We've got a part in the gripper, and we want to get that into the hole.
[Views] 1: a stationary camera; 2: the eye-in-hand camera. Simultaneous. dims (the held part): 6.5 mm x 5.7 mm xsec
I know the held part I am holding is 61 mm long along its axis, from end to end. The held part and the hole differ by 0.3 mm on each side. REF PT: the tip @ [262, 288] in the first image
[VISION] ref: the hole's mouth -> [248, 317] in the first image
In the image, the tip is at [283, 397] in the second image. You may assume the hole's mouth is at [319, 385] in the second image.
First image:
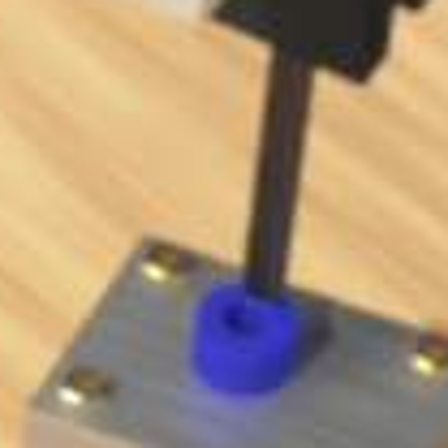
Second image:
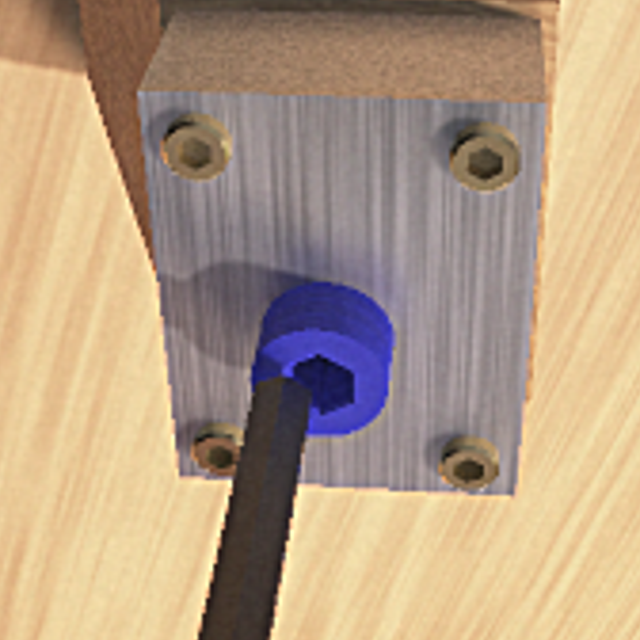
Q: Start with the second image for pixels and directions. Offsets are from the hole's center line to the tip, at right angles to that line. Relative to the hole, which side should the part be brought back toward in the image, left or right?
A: Right
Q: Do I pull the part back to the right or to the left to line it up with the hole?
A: right
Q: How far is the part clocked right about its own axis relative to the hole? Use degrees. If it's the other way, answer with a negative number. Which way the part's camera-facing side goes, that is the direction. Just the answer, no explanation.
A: 6
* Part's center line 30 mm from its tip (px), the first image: [286, 109]
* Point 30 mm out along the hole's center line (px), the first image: [273, 138]
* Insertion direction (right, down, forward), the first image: [-0.13, 0.78, 0.61]
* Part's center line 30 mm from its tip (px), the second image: [236, 632]
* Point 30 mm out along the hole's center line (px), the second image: [278, 614]
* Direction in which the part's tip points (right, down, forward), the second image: [0.12, -0.53, 0.84]
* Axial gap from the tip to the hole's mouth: 2.5 mm
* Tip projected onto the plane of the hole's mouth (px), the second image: [286, 380]
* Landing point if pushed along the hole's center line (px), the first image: [260, 303]
